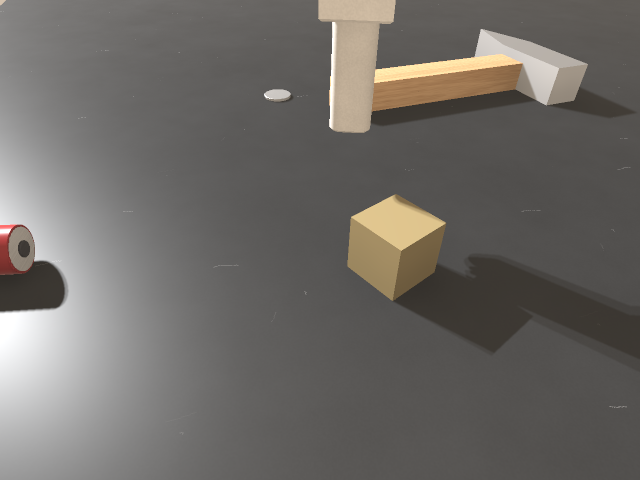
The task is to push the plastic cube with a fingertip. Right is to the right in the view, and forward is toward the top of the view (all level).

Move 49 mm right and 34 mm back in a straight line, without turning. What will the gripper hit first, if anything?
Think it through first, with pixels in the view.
Path of the gripper's tip: [350, 121] to [478, 160]
Height above the table: 49 mm to 49 mm
Nothing is in the way.
Answer: Nothing
